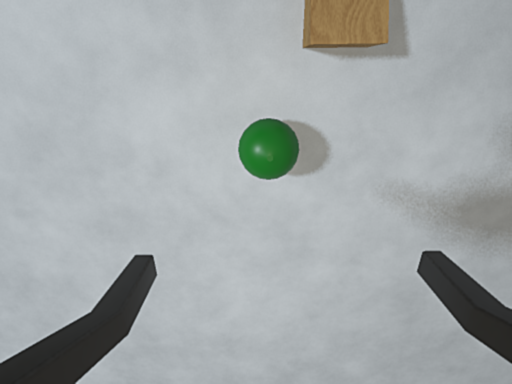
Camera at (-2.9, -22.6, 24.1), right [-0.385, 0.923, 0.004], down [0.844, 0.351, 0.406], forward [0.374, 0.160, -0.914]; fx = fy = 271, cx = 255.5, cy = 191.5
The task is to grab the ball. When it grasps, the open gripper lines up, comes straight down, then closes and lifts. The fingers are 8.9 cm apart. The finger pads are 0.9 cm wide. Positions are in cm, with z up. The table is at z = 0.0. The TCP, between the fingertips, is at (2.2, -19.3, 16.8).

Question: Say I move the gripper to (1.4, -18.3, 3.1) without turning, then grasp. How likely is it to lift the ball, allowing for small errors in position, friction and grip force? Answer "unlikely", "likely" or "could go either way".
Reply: likely

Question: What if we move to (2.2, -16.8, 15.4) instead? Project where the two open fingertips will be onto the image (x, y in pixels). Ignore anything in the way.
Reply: (228, 262) and (452, 259)

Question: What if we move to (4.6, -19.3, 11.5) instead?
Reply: (177, 234) and (338, 232)

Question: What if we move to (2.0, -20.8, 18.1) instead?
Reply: (88, 274) and (403, 270)

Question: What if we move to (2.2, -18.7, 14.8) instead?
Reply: (187, 239) and (405, 236)

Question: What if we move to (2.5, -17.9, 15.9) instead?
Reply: (196, 268) and (430, 265)

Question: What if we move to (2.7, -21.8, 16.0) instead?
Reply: (89, 240) and (339, 236)
